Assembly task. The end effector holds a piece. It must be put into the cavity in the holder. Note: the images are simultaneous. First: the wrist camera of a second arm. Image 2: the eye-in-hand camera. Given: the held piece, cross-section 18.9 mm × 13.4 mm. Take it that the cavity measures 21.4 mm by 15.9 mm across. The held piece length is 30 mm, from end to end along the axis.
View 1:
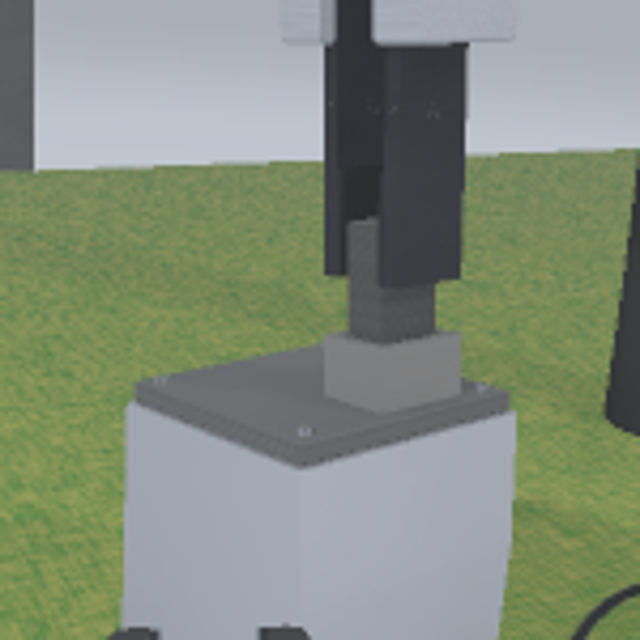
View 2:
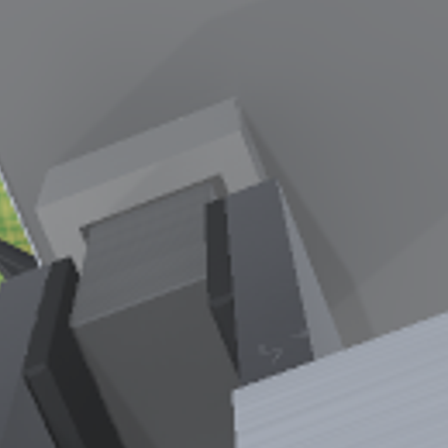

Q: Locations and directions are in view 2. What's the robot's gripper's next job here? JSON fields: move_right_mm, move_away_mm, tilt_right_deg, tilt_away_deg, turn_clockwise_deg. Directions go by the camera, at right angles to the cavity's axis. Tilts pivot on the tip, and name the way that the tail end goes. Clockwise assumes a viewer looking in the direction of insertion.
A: {"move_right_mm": 0.3, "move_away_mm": 0.8, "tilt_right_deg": 0, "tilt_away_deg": 0, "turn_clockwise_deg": 0}
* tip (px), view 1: [390, 333]
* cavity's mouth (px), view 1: [393, 334]
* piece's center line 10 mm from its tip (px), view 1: [391, 297]
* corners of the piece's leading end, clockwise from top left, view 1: [347, 334], [398, 324], [434, 332], [381, 344]
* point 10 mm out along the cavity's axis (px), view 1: [393, 297]
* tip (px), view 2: [184, 284]
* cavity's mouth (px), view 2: [187, 291]
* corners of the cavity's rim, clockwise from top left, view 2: [78, 227], [220, 173], [293, 353], [155, 404]
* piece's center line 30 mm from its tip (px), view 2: [181, 392]
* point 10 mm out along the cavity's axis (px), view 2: [187, 323]
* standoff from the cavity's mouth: 0.2 mm
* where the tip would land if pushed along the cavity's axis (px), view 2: [184, 283]
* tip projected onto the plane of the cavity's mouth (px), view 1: [390, 334]
